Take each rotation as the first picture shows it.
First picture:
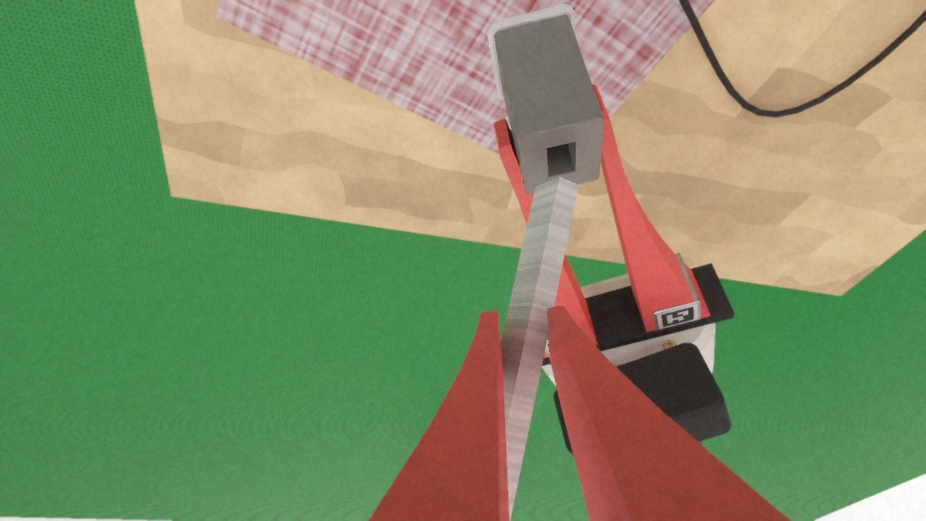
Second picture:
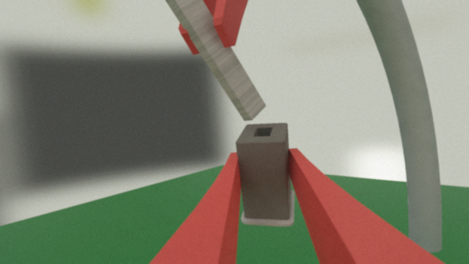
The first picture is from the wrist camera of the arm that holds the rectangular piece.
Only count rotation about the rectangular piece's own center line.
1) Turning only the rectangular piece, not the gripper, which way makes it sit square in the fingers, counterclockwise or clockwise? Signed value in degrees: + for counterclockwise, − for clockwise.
31
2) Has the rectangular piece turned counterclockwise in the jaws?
No
